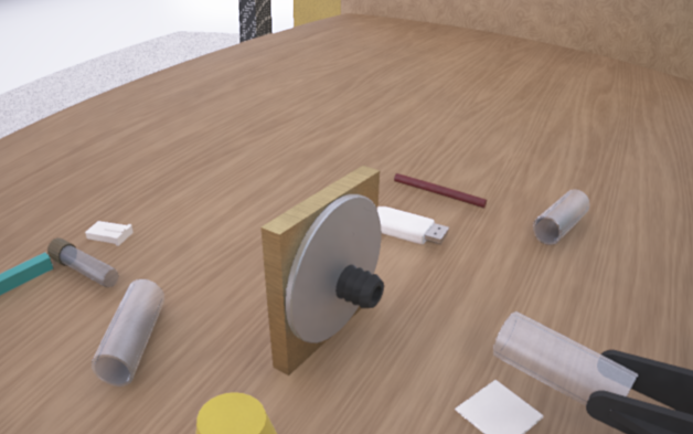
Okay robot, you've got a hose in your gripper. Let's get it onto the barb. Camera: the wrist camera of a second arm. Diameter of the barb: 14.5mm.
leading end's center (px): (505, 333)
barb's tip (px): (376, 294)
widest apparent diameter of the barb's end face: 30 px
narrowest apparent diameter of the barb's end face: 12 px
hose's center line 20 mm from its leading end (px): (554, 359)
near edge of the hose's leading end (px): (499, 330)
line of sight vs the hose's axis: 75°
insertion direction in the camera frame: [-0.81, -0.36, 0.45]
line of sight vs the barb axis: 67°
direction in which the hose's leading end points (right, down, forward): [-0.74, -0.42, 0.53]
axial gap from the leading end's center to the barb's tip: 51.1 mm
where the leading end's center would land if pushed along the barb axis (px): (382, 282)

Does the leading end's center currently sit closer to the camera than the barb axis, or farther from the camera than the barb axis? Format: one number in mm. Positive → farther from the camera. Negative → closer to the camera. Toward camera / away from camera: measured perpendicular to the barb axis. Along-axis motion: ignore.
1.2

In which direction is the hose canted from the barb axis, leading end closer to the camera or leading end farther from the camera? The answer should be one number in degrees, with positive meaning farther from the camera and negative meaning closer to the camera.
5

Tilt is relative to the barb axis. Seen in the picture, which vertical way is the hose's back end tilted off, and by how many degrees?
Down, 4°

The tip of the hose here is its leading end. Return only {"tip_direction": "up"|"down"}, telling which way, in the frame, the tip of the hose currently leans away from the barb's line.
{"tip_direction": "up"}
